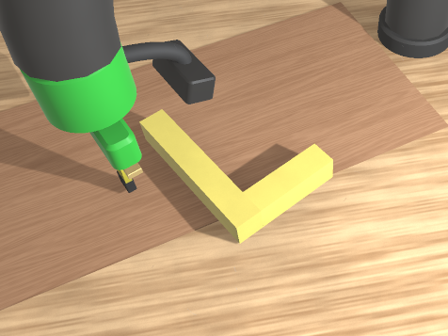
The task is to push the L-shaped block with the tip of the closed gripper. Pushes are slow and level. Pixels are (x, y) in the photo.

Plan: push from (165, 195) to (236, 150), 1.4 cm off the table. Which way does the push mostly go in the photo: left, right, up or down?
right

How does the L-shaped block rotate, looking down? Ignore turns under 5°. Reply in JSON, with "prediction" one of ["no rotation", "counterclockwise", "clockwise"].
{"prediction": "clockwise"}
